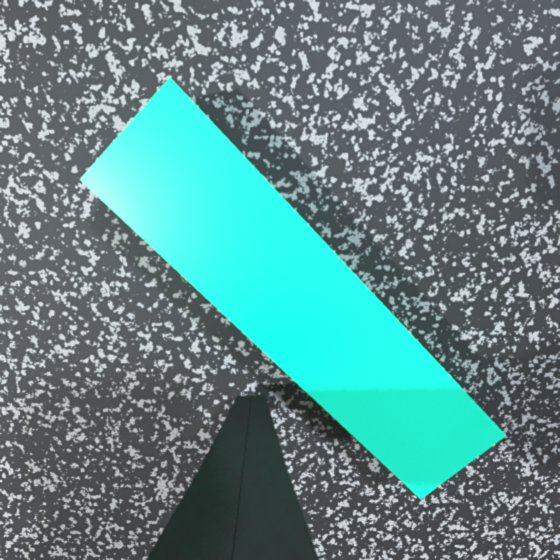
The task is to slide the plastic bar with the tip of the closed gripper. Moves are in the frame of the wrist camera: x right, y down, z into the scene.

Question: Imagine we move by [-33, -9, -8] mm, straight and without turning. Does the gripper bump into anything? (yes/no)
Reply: no

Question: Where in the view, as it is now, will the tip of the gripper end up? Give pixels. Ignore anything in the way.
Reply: [167, 388]

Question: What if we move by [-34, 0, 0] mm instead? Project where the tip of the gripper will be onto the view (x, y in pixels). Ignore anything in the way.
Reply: [170, 405]

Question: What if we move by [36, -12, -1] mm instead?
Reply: [337, 376]
